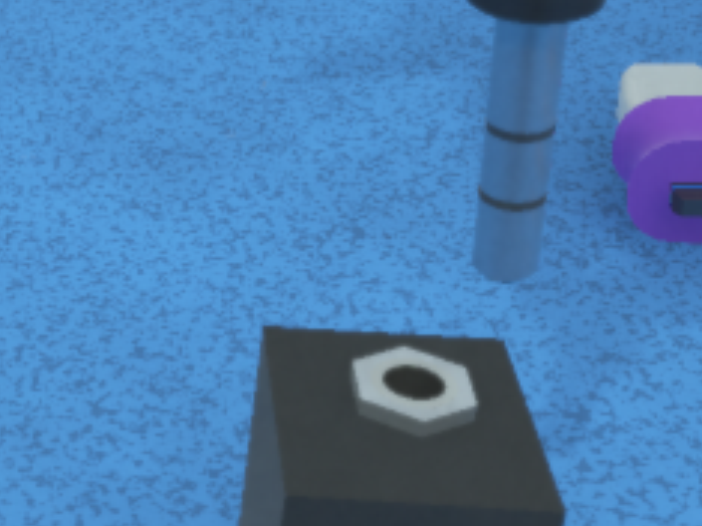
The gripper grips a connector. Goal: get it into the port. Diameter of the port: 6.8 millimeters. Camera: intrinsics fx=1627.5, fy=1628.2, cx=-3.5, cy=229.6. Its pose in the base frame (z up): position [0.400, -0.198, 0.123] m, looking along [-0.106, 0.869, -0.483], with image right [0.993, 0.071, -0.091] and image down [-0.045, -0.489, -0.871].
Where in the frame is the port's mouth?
x=413, y=382

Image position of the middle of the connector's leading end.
x=503, y=270

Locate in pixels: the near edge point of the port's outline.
x=410, y=399

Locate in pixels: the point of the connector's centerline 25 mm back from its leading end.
x=529, y=44

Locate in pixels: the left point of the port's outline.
x=382, y=376

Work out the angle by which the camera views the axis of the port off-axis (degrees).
57°

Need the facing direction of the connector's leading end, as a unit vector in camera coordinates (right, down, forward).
[0.08, 0.84, 0.54]

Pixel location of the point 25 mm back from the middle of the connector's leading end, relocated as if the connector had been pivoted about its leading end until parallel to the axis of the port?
x=551, y=37

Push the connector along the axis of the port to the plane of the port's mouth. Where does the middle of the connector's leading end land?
x=472, y=422

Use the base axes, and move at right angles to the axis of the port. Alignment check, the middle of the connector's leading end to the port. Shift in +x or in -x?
-x

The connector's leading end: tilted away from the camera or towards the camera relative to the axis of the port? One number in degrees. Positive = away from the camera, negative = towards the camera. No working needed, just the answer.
5

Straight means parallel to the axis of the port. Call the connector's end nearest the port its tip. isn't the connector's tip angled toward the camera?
no

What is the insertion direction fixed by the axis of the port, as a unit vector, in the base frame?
[-0.11, 0.00, -0.99]

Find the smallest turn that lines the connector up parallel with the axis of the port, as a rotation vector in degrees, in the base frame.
[-4, 5, 0]

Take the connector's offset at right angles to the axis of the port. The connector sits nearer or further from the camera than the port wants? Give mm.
Nearer, 5.3 mm.

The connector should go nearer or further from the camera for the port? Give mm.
Further, 5.3 mm.

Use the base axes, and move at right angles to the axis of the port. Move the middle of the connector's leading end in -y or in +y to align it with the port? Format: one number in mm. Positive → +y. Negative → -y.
6.9

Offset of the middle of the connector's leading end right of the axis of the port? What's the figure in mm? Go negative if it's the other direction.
6.7

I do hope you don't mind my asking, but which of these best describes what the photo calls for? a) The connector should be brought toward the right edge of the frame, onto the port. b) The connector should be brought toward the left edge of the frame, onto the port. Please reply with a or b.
b

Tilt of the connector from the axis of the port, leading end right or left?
right

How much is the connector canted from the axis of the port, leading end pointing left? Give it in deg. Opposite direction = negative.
-4
